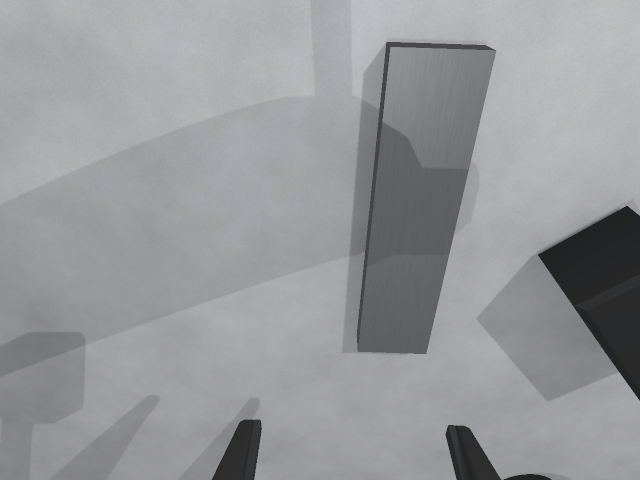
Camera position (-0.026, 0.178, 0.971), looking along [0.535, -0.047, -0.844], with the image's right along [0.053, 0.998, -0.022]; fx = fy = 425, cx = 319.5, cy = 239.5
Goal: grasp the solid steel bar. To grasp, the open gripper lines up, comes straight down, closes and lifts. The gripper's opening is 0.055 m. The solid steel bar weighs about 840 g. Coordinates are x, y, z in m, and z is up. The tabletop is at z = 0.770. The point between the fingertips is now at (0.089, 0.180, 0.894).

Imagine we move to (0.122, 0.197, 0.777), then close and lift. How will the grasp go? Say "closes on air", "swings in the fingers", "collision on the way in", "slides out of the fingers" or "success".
collision on the way in

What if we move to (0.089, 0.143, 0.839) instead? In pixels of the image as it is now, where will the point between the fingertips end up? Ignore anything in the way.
(256, 306)

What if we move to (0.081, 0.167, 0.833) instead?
(314, 280)
